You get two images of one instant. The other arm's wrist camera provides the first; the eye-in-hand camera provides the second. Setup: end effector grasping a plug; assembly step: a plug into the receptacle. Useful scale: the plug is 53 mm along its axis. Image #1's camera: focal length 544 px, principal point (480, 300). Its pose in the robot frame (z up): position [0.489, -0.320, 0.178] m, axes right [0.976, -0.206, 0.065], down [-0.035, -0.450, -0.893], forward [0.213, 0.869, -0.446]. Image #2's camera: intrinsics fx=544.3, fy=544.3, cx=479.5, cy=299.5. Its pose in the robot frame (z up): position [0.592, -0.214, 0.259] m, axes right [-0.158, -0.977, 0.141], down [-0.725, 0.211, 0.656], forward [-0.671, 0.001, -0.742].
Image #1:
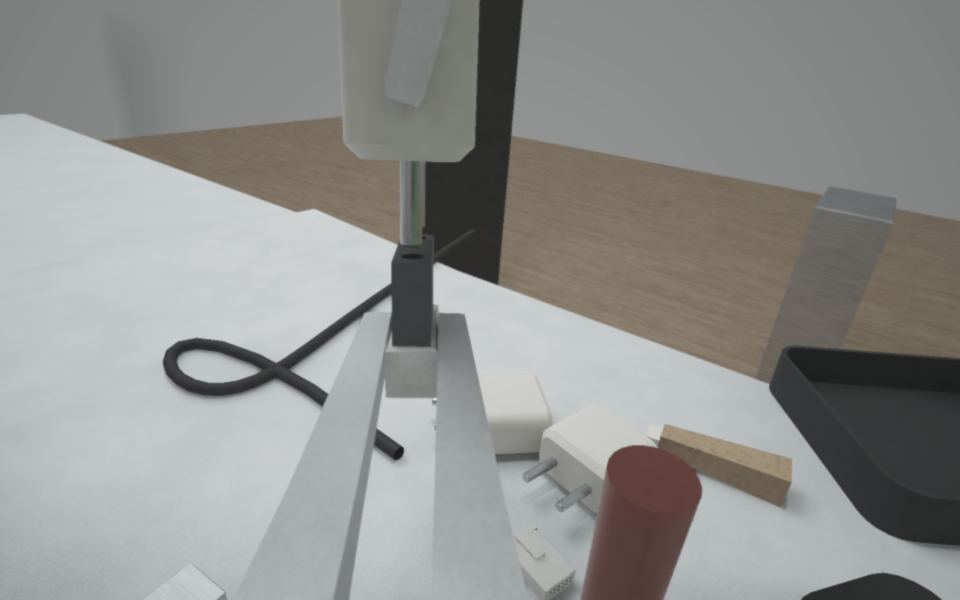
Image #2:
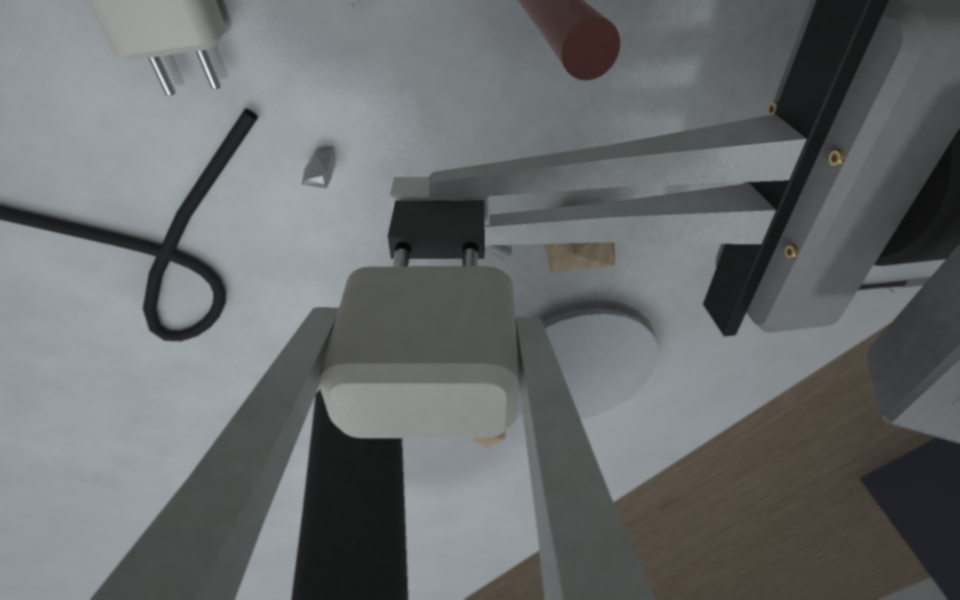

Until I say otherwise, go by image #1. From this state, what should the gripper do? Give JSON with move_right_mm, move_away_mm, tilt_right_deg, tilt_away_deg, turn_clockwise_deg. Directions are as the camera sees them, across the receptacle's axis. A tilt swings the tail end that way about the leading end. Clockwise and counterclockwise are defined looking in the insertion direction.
{"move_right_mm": 0.2, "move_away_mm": 0.0, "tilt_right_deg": 0, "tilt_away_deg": 0, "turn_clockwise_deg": 0}
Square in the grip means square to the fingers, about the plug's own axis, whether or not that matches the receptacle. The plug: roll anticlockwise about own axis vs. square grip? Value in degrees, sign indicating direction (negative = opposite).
4
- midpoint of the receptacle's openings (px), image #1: (414, 246)
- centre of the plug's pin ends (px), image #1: (413, 236)
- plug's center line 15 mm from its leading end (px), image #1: (413, 167)
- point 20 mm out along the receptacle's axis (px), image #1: (414, 154)
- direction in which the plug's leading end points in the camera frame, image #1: [-0.04, 0.95, 0.31]
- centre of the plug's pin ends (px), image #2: (436, 254)
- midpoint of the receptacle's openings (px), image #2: (436, 248)
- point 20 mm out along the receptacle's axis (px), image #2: (431, 296)
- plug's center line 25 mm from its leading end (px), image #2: (430, 316)
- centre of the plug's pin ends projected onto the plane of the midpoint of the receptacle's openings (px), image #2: (436, 249)
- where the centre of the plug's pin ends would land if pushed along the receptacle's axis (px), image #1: (413, 246)
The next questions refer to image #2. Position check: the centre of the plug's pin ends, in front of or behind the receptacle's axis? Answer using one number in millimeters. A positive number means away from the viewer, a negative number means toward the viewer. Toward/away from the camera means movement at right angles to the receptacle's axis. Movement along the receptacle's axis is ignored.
0.2
